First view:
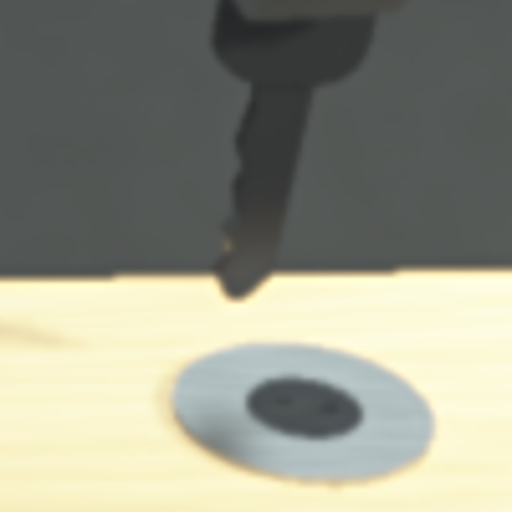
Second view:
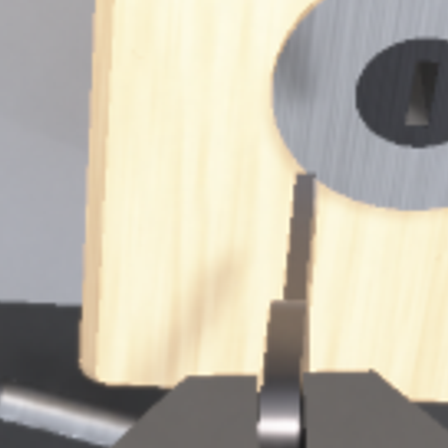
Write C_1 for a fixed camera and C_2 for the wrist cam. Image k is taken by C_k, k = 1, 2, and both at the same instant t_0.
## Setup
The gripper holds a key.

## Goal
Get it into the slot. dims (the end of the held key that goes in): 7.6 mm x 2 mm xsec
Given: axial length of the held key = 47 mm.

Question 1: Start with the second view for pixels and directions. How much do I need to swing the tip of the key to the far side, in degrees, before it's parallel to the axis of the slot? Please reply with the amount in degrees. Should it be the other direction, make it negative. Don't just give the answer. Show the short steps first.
If it were straight, the key would be seen about 39° from end-on
It's seen about 32° from end-on
Its rear end leans 39 - 32 = 7° to the near side, so its tip points to the far side
Answer: -7
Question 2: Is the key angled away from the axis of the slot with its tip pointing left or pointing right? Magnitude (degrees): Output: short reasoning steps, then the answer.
Tip at [307, 190]
30 mm back along its center line: [291, 377]
If it were straight, that would be at [318, 407]
The difference has a component of 22.9 px left
At about 11.69 px/mm, that's 22.9 / 11.69 = 2.0 mm
Its rear end leans asin(2.0 / 30) = 4° that way, so its tip points right
Answer: right, 4 deg
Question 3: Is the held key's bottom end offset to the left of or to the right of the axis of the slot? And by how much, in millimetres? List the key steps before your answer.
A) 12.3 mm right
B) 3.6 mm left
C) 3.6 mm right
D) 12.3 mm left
Tip at [307, 190], slot at [422, 93]
Gap along the axis ≈ 8.4 mm
Pushed straight in, it lands at [304, 139]
Its miss has a component of 121.3 px left
Scale that way ≈ 9.84 px/mm
Offset = 121.3 / 9.84 = 12.3 mm
Answer: D
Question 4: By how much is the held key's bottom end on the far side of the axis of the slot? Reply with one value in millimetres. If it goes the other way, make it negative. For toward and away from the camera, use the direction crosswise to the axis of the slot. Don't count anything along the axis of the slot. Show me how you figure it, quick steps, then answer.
The second view: tip at [307, 190], slot at [422, 93]
The first view: tip at [232, 297], slot at [304, 408]
Let g be the gap along the axis, d the offset away from the second view's camera, and s the offset to the right in the second view
s ≈ -12.3 mm
In the second view it looks 7.9 mm out along the axis: 0.59 g + 0.81 d + 0.05 s = 7.9
In the first view it looks 11.6 mm out along the axis: 0.85 g - 0.26 d - 0.45 s = 11.6
Solving: g = 8.5 mm, d = 4.3 mm
Answer: 4.3
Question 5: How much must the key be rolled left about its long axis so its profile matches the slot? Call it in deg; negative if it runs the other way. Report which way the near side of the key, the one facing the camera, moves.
-7
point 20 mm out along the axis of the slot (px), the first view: [326, 261]
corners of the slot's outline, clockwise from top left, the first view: [268, 403], [335, 402], [340, 412], [273, 414]
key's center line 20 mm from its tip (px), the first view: [267, 143]
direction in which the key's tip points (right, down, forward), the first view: [-0.12, 0.91, 0.39]
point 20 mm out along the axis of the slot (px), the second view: [439, 219]
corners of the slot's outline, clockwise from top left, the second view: [416, 60], [439, 62], [428, 125], [405, 124]
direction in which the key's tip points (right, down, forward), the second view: [0.05, -0.51, 0.86]
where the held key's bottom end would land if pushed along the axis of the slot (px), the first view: [224, 358]
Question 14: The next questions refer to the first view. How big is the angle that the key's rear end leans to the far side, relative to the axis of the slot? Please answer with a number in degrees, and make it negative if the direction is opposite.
7
